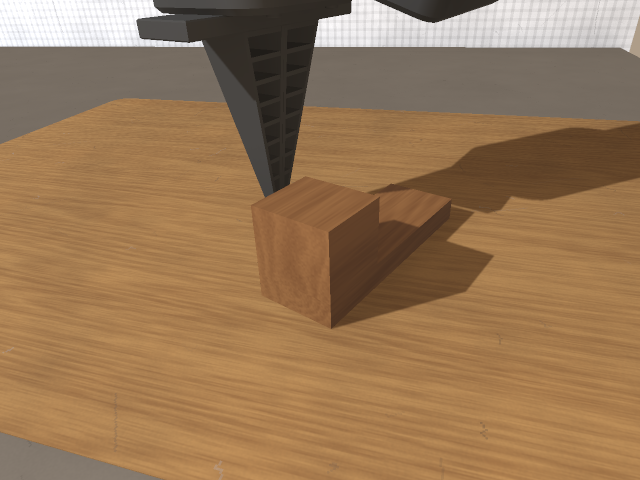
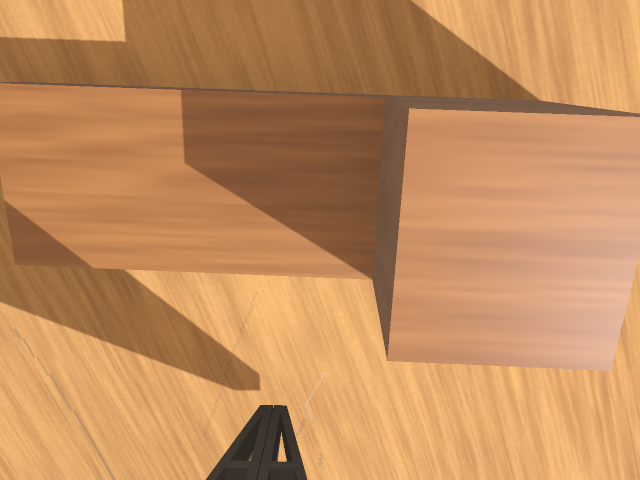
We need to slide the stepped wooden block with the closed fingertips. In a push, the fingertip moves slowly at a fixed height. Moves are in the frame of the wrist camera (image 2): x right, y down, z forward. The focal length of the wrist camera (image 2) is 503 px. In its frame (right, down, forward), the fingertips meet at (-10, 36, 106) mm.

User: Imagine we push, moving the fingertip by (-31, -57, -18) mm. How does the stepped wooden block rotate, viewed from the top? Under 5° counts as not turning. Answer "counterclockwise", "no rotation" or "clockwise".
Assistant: clockwise
